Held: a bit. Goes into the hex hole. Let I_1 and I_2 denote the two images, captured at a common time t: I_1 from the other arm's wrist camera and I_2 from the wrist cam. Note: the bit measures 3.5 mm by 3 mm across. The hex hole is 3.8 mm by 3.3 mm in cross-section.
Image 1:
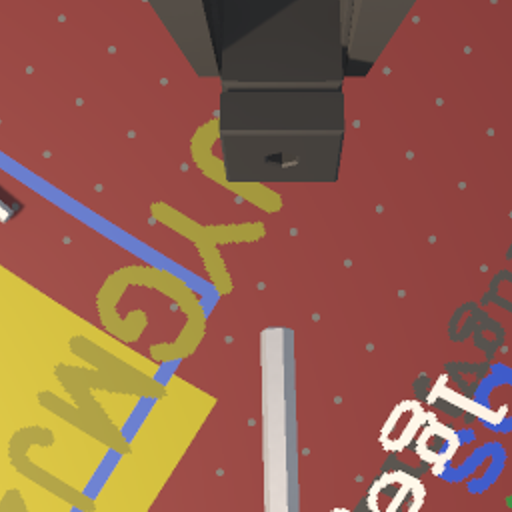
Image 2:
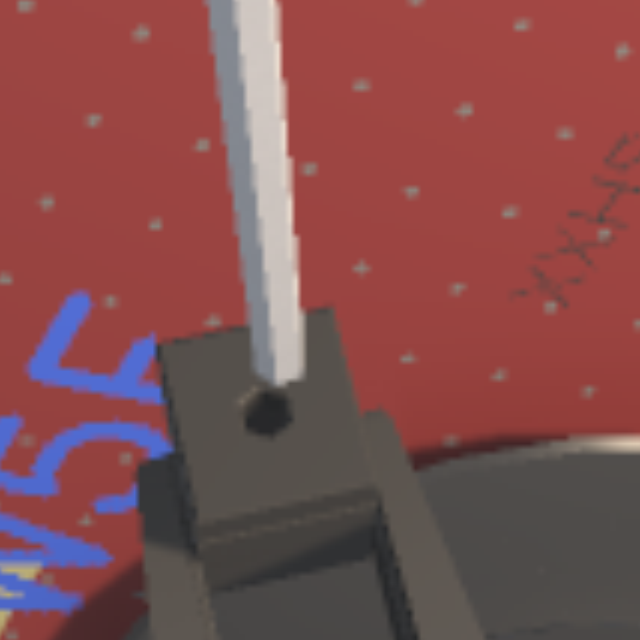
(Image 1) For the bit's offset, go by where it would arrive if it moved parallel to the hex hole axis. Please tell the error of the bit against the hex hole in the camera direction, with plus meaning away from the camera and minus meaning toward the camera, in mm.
-4 mm

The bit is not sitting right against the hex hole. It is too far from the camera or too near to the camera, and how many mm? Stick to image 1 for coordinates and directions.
Too near to the camera, by 4 mm.

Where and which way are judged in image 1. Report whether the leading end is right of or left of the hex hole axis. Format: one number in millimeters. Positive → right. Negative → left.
-1

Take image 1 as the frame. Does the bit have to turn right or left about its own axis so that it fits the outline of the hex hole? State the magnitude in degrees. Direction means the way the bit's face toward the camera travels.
Unclear from this view: probably between 41° left and 13° left. A closer look or another angle would help.

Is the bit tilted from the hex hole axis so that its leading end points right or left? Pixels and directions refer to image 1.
Left

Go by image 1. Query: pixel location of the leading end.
(277, 329)

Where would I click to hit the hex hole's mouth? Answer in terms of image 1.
(282, 160)

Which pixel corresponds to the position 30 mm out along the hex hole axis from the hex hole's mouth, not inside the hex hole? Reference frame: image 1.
(282, 414)

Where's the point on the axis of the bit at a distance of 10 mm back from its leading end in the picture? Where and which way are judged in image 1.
(279, 422)

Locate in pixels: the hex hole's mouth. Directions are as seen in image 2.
(264, 412)

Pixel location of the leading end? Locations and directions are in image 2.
(279, 362)

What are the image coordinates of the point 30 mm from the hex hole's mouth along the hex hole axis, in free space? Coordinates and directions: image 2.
(258, 269)

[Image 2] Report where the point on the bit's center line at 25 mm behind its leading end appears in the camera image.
(265, 224)

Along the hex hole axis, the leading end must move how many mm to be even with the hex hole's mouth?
21 mm

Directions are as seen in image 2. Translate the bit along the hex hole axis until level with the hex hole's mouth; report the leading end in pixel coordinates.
(281, 454)

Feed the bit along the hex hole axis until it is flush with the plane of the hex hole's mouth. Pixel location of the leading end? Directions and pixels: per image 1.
(277, 147)
